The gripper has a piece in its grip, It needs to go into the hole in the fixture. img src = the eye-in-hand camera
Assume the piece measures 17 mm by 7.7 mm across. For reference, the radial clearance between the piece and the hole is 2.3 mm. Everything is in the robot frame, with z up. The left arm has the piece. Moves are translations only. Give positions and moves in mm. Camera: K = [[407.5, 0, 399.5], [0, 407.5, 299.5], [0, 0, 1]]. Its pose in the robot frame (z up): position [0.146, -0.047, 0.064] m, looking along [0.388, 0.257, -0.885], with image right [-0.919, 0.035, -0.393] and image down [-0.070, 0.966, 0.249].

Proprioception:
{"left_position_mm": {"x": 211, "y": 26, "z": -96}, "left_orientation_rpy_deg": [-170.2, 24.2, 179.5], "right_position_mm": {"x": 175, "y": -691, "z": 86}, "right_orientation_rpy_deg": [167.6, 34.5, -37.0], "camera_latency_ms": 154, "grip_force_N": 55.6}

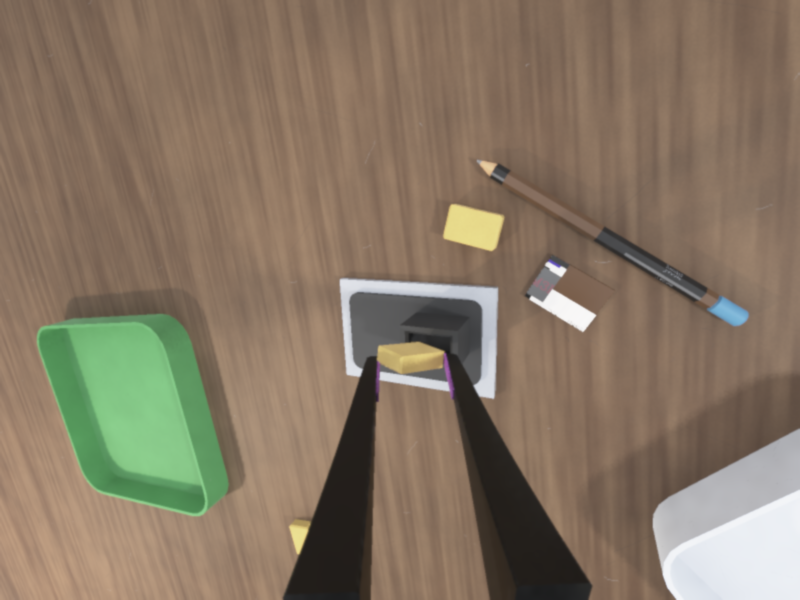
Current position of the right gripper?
{"x": 175, "y": -691, "z": 86}
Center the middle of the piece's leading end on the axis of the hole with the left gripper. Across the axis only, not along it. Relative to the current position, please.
{"x": 4, "y": 0, "z": 0}
